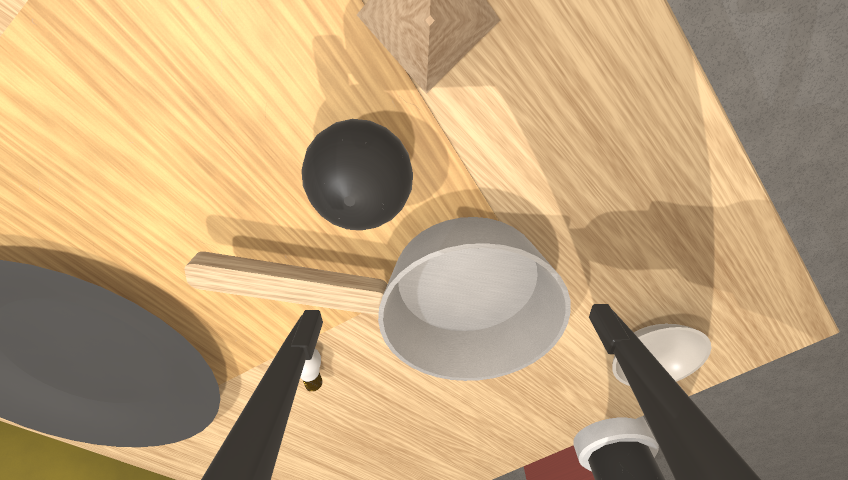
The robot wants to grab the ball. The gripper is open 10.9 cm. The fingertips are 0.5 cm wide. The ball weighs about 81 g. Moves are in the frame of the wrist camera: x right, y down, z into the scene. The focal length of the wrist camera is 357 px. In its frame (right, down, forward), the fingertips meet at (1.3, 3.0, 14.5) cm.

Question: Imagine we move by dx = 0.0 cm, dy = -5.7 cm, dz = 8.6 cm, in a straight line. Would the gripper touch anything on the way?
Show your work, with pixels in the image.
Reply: Path of the gripper's tip: (455, 313) to (443, 198)
Height above the table: 12.3 cm to 2.0 cm
After 6.6 cm, a finger hits the ball at (346, 225).
Answer: Yes

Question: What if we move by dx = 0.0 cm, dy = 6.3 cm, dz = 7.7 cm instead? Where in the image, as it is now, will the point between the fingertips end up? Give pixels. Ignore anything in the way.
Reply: (444, 389)

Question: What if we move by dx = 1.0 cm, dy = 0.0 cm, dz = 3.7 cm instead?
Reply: (467, 298)

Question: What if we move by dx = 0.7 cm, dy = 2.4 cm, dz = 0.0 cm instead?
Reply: (473, 372)

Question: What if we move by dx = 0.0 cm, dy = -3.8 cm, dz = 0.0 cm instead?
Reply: (455, 218)
